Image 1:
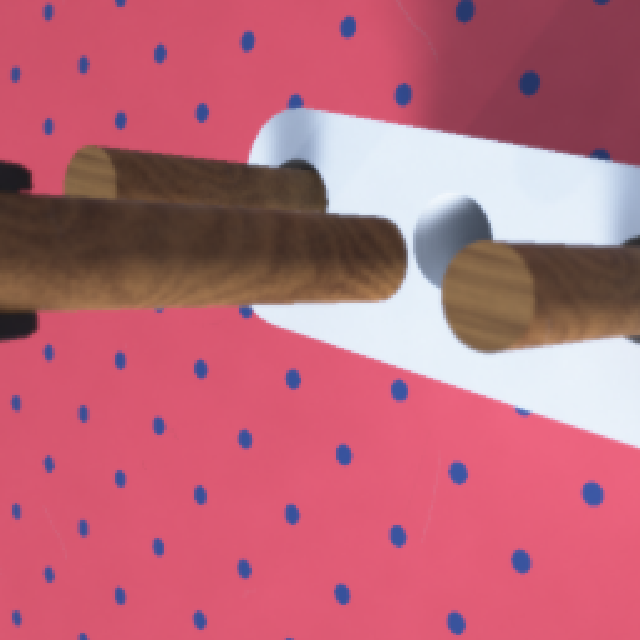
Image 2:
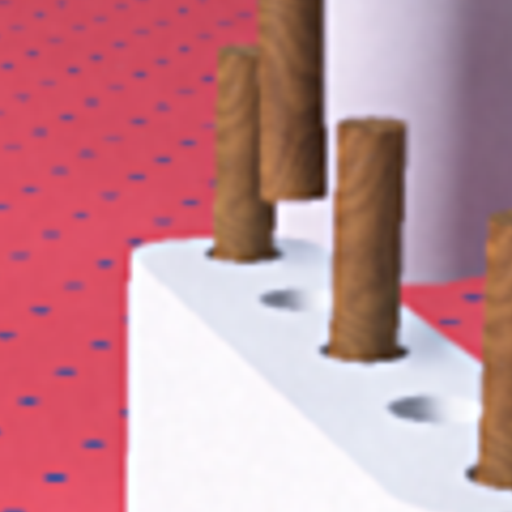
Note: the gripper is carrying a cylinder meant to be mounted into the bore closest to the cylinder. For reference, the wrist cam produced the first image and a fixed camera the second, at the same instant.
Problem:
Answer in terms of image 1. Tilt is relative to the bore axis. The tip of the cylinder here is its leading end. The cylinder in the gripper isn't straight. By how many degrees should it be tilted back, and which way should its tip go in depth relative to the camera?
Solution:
6°, tip away from the camera
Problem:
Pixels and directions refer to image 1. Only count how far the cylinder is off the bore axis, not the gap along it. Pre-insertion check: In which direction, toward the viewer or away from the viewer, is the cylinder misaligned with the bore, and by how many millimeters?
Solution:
Toward the viewer, 1.9 mm
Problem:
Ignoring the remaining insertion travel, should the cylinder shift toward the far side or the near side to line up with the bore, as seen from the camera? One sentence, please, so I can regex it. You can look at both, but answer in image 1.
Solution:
It should shift toward the far side.
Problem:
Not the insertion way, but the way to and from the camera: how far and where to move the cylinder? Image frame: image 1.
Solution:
1.9 mm farther from the camera
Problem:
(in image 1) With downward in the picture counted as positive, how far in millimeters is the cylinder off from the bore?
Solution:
+2.9 mm
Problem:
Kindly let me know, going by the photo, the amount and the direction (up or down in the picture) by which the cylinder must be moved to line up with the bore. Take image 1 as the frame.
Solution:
Up, 2.9 mm
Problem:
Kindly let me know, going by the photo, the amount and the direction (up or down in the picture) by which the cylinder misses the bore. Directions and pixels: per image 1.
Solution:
Down, 2.9 mm
